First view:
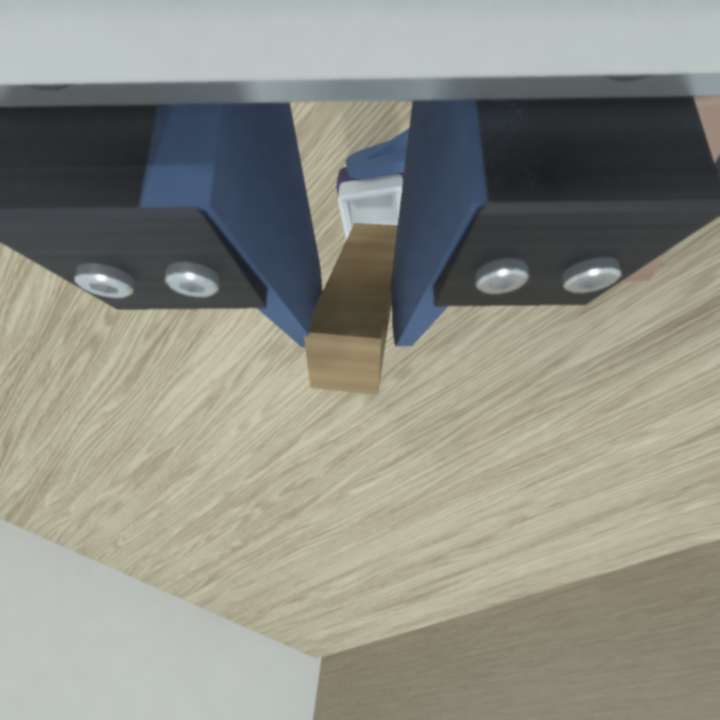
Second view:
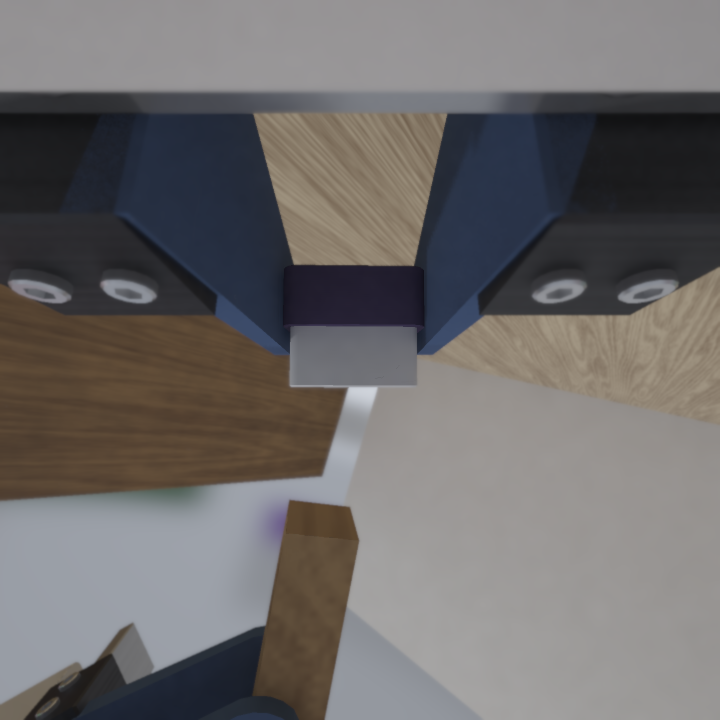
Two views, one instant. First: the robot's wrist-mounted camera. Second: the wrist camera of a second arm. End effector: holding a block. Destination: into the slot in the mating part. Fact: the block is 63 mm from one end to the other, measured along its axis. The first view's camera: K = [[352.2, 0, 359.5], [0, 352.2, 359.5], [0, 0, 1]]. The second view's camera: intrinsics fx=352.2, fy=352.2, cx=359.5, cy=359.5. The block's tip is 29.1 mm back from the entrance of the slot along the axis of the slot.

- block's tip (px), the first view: (376, 246)
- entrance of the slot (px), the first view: (374, 223)
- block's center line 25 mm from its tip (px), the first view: (366, 280)
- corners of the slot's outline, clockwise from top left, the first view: (346, 203), (396, 195), (399, 241), (354, 247)
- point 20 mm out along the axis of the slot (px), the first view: (374, 250)
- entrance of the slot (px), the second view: (353, 386)
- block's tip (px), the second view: (321, 518)
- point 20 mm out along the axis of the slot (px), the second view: (353, 474)
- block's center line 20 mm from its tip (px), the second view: (305, 605)
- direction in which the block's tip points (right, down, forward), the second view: [0.19, -0.98, -0.02]
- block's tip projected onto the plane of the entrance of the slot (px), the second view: (323, 386)
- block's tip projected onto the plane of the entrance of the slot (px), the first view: (375, 205)
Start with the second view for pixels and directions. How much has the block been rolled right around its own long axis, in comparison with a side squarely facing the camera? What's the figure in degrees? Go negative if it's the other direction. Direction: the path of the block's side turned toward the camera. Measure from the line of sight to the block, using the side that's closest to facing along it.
8
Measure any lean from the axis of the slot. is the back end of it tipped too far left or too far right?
left
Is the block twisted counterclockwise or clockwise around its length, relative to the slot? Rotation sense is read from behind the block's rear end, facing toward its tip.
clockwise
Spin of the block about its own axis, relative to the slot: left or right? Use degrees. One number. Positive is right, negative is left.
9
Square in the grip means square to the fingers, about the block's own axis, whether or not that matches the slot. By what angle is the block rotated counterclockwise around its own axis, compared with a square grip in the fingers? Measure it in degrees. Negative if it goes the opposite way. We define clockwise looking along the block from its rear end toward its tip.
-1
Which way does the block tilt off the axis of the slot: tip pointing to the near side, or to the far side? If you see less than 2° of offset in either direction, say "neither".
near side
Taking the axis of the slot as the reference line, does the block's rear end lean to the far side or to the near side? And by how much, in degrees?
6° to the far side
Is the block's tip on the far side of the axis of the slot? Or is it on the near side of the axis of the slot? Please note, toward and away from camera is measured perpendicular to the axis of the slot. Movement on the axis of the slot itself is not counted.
near side
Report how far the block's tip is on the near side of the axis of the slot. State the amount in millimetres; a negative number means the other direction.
1.3
